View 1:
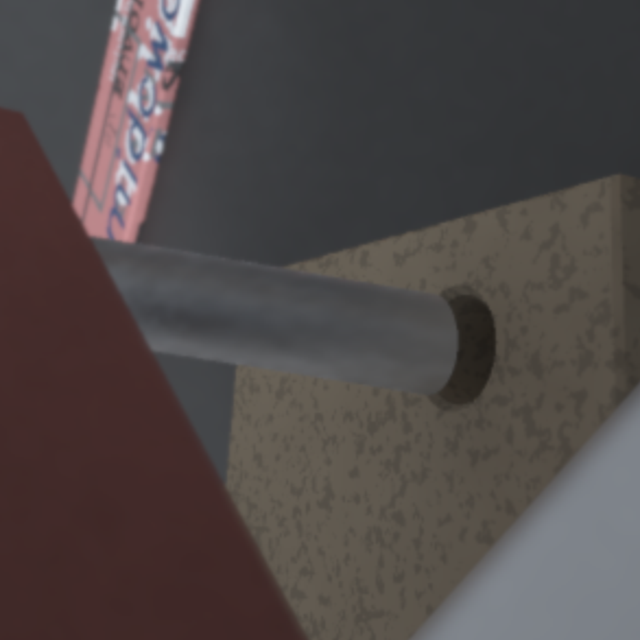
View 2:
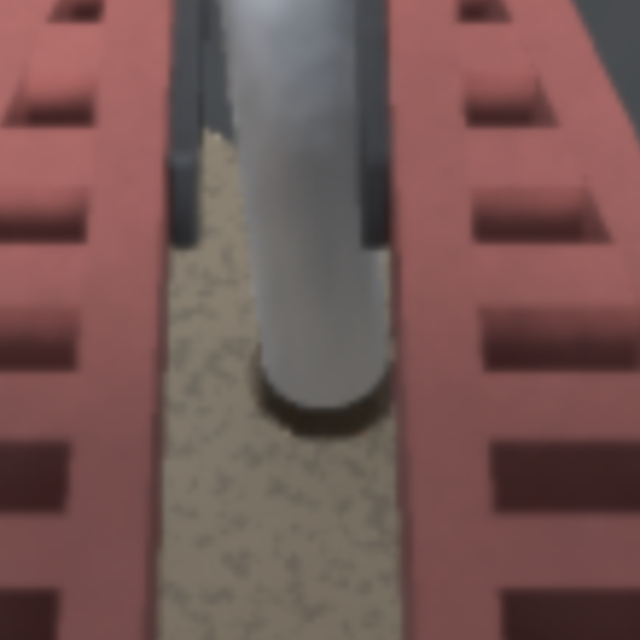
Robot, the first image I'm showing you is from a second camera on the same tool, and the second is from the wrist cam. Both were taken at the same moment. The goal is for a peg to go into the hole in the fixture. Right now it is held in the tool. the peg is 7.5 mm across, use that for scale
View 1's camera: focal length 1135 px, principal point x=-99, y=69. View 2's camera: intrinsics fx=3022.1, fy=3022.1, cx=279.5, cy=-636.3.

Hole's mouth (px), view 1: x=454, y=347
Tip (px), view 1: x=428, y=343
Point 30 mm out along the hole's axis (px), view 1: x=77, y=261
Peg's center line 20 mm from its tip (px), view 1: x=172, y=301
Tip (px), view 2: x=325, y=353
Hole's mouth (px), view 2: x=326, y=374
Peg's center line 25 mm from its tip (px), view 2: x=296, y=64
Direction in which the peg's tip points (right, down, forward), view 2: [0.07, 0.82, 0.57]
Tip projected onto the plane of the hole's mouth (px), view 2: x=324, y=375
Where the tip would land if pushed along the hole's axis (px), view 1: x=453, y=349
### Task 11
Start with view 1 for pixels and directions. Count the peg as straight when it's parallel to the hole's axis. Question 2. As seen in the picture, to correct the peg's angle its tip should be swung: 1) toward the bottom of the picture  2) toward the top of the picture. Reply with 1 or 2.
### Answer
1
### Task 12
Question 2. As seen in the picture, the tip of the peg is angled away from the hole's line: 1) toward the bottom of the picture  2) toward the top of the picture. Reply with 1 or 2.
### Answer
2
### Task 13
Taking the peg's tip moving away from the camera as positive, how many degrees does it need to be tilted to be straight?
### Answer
3°
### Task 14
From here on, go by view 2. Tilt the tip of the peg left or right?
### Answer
Left
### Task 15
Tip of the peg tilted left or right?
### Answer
Right
